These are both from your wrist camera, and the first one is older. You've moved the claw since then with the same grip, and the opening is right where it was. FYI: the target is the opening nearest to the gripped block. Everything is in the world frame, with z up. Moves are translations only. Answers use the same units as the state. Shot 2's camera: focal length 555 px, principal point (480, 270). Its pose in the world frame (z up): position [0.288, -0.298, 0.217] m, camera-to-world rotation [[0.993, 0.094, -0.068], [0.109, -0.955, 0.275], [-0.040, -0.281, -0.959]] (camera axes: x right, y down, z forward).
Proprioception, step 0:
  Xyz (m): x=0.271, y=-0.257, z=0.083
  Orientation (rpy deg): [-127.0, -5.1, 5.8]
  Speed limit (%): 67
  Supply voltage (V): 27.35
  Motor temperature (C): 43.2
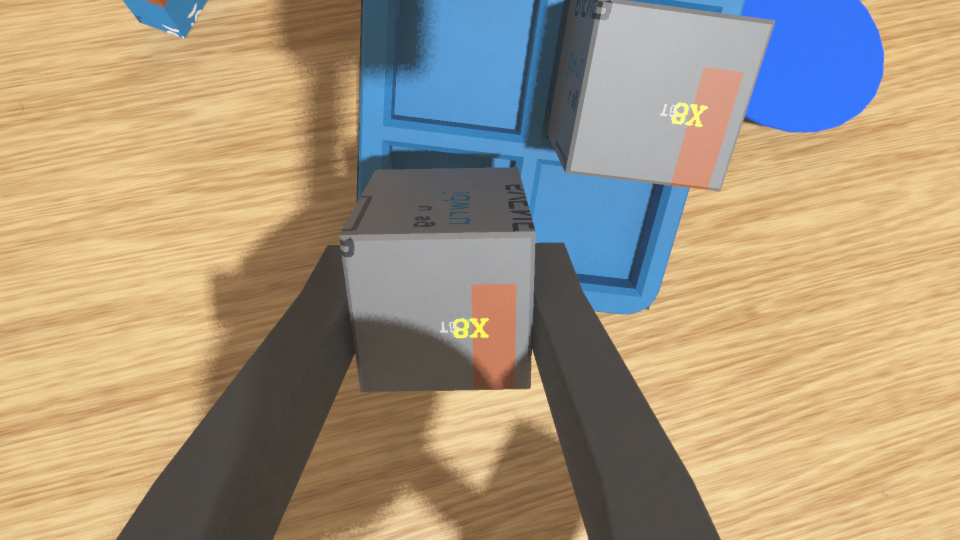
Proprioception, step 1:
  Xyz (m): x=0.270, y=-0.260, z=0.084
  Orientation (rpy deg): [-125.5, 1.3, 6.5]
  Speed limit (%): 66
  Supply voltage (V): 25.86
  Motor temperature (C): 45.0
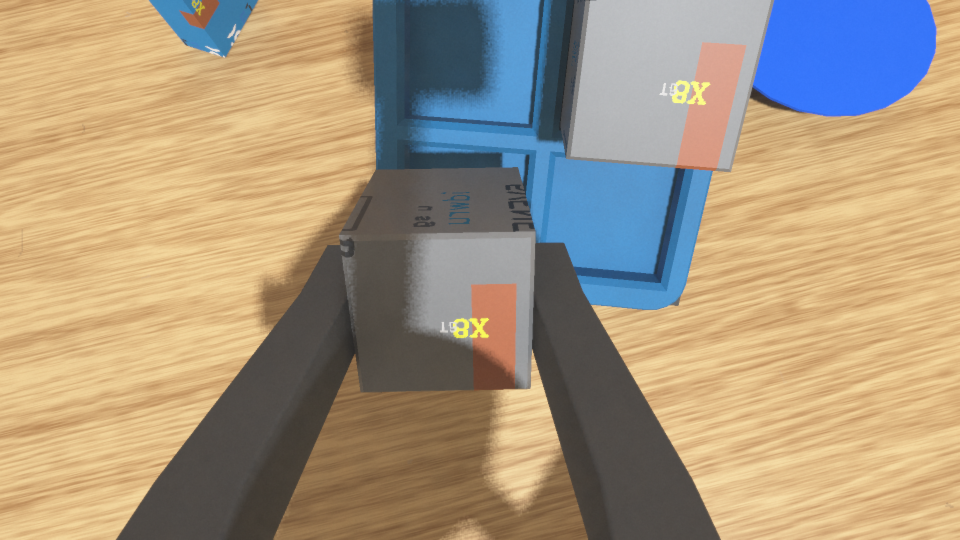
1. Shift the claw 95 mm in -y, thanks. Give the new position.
x=0.270, y=-0.355, z=0.084
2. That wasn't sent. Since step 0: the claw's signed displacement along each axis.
x=-0.001, y=-0.003, z=0.001
